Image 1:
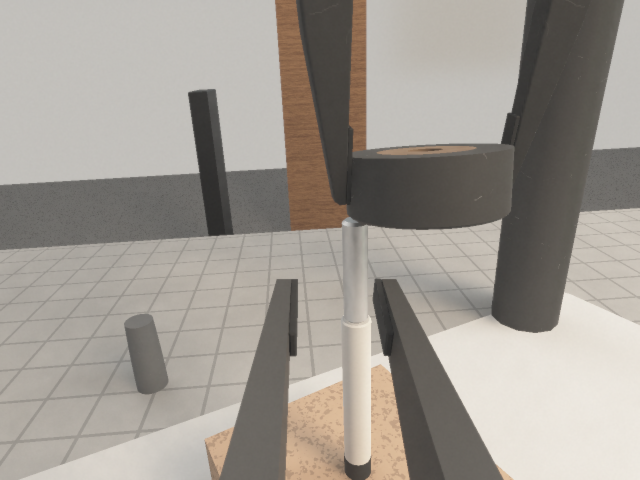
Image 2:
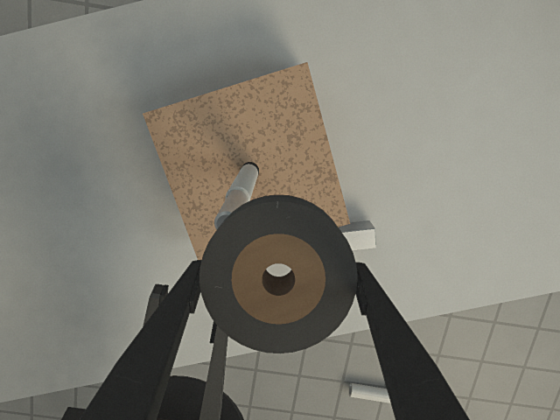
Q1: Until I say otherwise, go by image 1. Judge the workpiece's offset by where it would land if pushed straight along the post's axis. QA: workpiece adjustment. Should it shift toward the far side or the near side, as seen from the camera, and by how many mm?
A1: Far side, 5 mm
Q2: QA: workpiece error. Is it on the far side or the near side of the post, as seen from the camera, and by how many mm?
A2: Near side, 5 mm
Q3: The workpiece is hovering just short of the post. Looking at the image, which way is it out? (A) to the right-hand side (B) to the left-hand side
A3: A
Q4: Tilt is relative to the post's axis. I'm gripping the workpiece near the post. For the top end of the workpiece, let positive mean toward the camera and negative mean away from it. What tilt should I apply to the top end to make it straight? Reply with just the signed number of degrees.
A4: 5.9
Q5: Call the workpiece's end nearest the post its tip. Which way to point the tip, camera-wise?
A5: Away from the camera.
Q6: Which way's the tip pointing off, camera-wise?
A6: Toward the camera.
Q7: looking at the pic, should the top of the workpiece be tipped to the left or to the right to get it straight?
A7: right
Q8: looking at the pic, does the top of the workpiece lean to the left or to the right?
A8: left
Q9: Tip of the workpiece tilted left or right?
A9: Right
